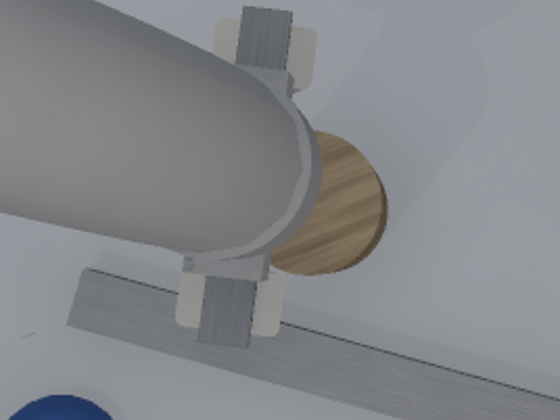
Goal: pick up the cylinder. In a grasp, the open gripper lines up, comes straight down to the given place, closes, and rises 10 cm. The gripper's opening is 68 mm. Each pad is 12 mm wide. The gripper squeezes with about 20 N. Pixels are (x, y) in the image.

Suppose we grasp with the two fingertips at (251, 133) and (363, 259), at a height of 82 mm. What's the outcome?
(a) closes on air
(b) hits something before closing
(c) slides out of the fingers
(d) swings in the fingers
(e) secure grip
e
